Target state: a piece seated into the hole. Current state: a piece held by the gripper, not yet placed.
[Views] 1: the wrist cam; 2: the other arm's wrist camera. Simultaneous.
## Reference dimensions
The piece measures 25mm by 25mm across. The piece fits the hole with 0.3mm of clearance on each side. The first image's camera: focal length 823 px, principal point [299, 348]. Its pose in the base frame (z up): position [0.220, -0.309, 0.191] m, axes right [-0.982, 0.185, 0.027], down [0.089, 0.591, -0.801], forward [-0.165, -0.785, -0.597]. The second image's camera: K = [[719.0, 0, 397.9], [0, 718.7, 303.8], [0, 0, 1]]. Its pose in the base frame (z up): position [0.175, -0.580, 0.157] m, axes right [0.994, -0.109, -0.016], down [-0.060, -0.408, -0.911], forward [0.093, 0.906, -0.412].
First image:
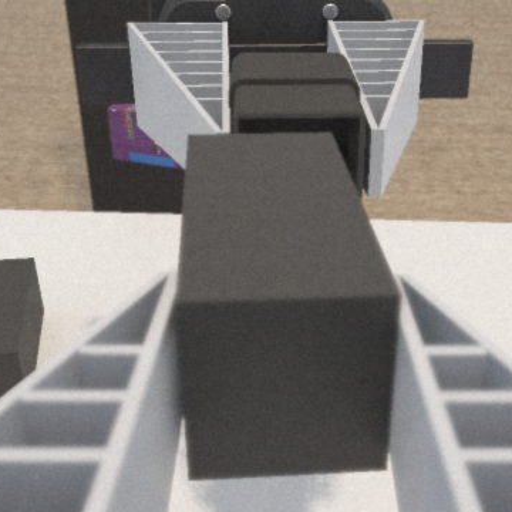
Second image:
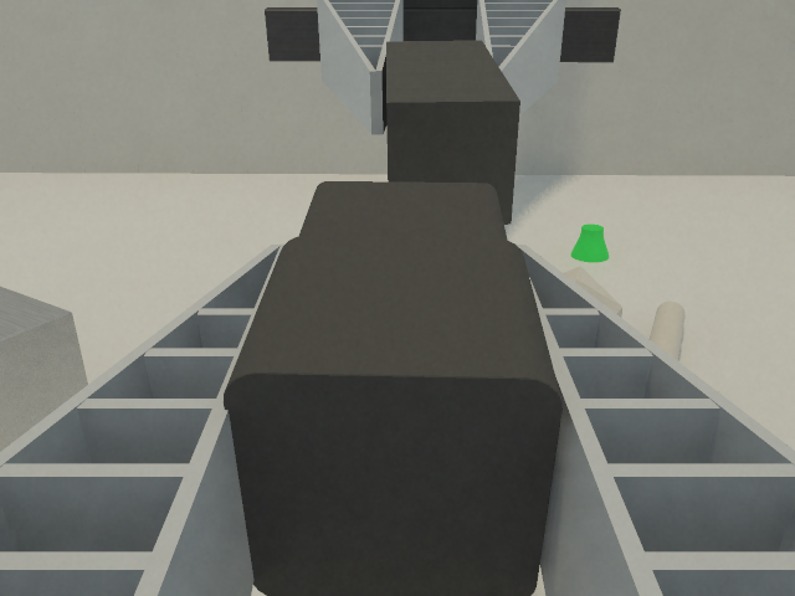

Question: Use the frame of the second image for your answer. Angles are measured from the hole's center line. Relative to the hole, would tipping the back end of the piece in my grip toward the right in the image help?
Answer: Yes
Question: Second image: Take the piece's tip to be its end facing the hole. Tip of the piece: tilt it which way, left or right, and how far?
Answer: 3° to the left
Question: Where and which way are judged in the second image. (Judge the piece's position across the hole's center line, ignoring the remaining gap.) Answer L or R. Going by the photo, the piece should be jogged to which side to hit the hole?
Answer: L
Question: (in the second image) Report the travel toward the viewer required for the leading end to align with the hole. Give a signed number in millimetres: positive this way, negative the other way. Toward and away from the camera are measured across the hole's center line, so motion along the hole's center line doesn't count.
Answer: -5.6
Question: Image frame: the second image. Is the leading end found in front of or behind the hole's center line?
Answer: In front
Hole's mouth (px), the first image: [299, 176]
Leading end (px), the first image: [261, 201]
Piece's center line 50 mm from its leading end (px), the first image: [281, 340]
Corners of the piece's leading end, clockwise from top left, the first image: [187, 134], [331, 132], [327, 262], [195, 266]
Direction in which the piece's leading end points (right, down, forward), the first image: [-0.09, -0.51, 0.85]
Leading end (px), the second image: [451, 166]
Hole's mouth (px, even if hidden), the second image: [405, 262]
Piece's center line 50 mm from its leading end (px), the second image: [436, 100]
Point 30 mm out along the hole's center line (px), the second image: [409, 194]
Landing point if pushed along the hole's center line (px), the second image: [457, 230]
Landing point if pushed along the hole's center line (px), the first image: [260, 150]
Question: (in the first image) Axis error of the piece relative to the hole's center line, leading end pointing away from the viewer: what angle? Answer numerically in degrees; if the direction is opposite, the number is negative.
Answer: 0
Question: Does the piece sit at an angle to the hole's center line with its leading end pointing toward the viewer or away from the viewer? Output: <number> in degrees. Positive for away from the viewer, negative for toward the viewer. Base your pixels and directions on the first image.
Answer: 0
